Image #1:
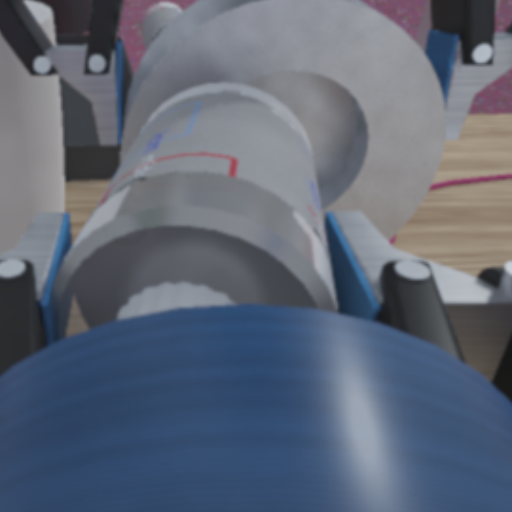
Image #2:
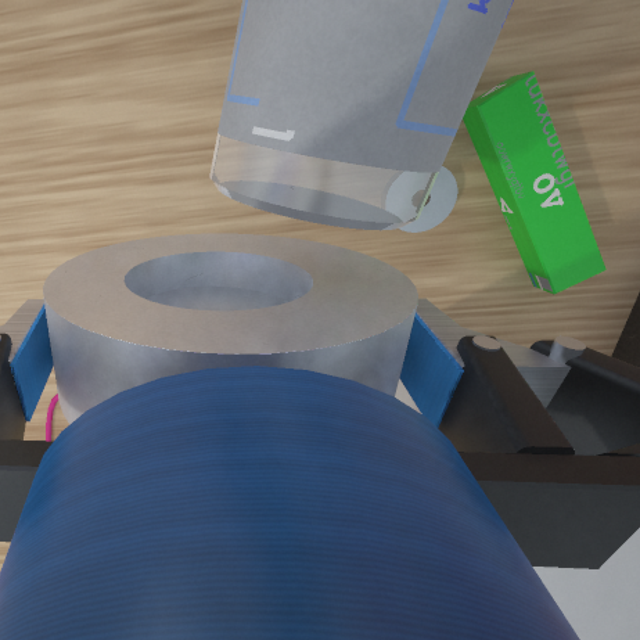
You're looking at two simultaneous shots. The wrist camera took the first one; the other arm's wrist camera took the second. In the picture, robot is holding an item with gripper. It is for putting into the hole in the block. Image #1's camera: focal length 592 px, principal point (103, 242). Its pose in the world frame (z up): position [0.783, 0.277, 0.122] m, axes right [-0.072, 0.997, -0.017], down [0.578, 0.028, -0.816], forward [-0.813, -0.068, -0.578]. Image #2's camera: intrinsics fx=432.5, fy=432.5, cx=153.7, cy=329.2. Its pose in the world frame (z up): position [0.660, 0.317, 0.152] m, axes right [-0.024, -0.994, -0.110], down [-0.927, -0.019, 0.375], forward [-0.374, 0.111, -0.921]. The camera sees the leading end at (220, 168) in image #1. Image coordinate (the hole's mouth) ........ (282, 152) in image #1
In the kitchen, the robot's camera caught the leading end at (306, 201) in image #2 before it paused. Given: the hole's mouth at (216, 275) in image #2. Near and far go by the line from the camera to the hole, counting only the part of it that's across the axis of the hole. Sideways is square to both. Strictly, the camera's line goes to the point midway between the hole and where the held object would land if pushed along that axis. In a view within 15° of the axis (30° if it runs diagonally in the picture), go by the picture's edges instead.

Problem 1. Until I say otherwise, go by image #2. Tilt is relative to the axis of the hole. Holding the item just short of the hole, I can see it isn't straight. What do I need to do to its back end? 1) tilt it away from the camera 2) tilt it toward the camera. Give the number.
1

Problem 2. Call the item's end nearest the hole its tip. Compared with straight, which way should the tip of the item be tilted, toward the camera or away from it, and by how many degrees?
Toward the camera, 2°

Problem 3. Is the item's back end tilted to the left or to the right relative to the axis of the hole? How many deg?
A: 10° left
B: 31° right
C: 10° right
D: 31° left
C

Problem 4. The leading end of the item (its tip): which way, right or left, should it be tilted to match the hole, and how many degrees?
Right, 10°

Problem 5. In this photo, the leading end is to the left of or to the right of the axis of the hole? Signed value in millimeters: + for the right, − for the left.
19
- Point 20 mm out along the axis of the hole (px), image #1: (296, 185)
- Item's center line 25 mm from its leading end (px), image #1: (211, 211)
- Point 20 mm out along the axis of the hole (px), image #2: (218, 191)
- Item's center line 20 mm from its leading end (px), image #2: (337, 98)
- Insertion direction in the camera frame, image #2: [0.03, 0.91, 0.42]
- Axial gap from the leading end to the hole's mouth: 18 mm
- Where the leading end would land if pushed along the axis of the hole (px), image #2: (297, 280)
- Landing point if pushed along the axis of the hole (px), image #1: (214, 140)

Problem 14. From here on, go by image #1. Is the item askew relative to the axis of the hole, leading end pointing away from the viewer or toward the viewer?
Away

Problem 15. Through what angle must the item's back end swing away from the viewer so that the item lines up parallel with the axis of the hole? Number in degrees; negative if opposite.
7
